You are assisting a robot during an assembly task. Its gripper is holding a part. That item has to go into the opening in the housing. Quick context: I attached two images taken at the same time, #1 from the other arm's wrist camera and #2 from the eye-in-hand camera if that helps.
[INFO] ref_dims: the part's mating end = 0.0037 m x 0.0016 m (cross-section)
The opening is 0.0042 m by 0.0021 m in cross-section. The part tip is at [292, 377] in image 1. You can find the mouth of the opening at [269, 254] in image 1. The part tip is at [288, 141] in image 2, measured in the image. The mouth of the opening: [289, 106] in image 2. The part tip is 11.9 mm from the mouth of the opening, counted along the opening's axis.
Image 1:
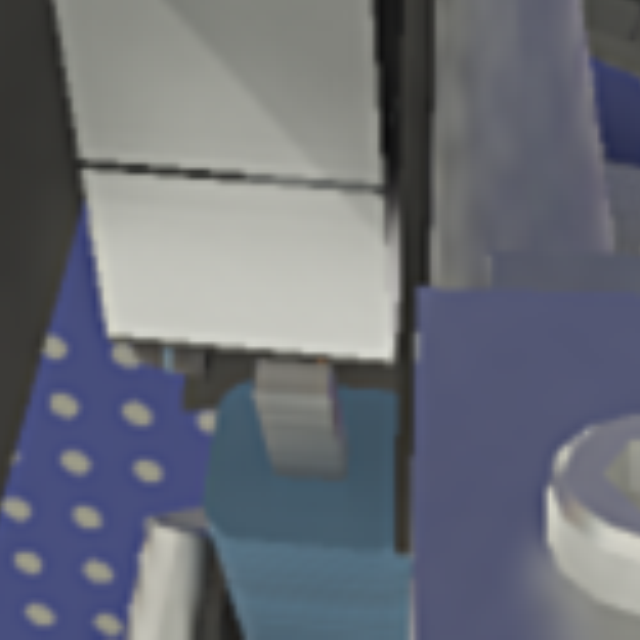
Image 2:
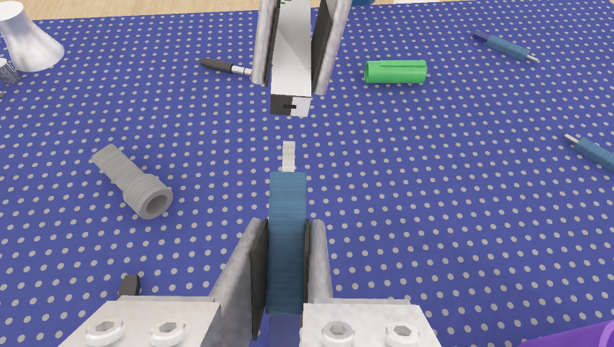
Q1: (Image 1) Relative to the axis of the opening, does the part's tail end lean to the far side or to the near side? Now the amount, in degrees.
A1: Far side, 11°
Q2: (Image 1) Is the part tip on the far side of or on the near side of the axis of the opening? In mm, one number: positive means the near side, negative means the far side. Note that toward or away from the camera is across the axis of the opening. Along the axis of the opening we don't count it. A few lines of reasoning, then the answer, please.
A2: Image 1: tip at [292, 377], opening at [269, 254]
Image 2: tip at [288, 141], opening at [289, 106]
Let g be the gap along the axis, d the offset away from image 1's camera, and s the offset to the right in image 1
s ≈ 0.5 mm
In image 1 it looks 5.7 mm out along the axis: 0.6 g - 0.8 d = 5.7
In image 2 it looks 10.8 mm out along the axis: 0.82 g + 0.55 d + 0.17 s = 10.8
Solving: g = 11.9 mm, d = 1.8 mm
So: -1.8
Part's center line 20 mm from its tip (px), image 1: [328, 531]
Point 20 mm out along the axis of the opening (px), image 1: [294, 508]
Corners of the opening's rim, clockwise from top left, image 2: [283, 104], [296, 105], [296, 108], [283, 108]
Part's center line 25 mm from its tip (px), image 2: [286, 222]
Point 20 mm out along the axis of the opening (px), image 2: [288, 162]
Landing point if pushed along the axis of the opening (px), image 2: [289, 109]
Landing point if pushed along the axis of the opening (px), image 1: [277, 220]
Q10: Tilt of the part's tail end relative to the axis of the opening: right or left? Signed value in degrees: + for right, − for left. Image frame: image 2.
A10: 0
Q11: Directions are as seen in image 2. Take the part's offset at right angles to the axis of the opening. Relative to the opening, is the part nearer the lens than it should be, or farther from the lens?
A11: Farther
